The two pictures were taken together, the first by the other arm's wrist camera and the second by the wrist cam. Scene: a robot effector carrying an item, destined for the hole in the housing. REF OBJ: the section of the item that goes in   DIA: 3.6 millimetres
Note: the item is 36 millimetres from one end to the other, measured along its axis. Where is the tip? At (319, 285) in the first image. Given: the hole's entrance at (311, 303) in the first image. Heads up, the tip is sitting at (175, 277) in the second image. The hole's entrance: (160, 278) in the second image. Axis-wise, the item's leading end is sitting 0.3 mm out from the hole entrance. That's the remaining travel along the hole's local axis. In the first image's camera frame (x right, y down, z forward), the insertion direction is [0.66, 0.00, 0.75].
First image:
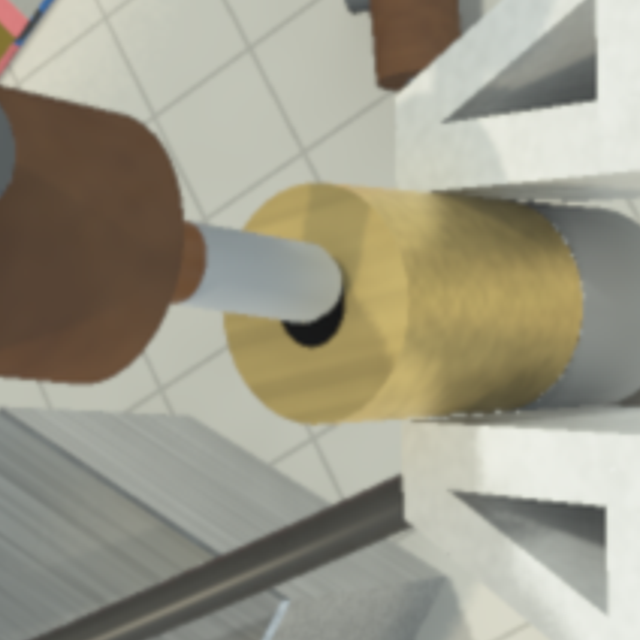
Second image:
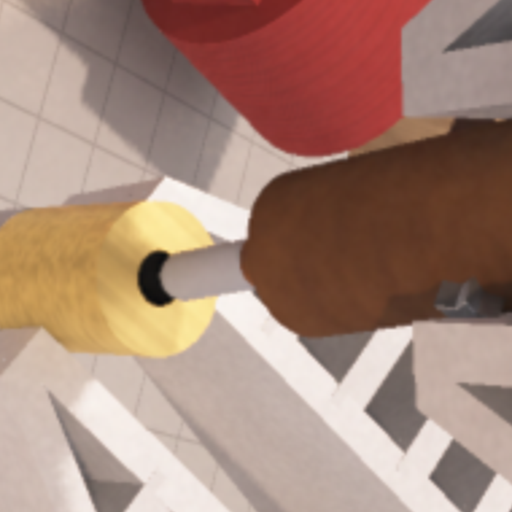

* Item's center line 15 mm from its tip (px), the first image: (57, 242)
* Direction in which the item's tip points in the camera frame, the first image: [0.71, 0.10, 0.70]
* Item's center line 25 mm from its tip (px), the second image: (446, 228)
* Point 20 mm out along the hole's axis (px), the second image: (364, 277)
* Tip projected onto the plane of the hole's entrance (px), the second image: (172, 277)
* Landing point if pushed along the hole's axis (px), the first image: (324, 285)
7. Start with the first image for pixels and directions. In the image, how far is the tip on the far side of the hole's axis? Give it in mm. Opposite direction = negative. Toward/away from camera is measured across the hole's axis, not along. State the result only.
-0.7
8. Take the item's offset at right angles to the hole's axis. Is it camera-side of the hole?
Yes.
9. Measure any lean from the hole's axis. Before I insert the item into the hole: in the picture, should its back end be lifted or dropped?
Dropped
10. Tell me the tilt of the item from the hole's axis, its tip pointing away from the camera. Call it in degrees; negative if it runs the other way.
-4
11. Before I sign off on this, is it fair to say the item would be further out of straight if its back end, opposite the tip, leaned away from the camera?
Yes
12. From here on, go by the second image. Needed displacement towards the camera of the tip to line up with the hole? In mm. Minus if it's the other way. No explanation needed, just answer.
1.1
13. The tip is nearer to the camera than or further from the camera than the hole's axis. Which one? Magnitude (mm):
Further, 1.1 mm
